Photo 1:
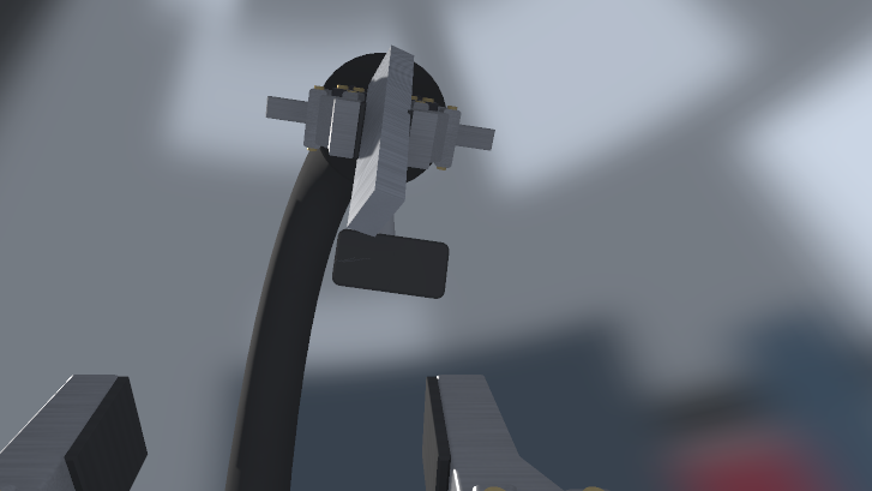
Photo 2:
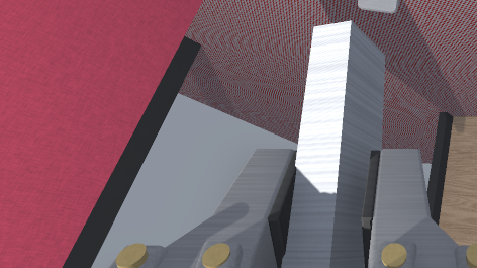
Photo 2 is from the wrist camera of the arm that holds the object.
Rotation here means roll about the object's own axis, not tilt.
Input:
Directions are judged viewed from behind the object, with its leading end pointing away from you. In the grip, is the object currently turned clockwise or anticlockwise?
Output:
Anticlockwise

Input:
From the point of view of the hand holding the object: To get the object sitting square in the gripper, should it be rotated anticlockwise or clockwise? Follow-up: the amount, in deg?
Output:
Clockwise, 18 degrees
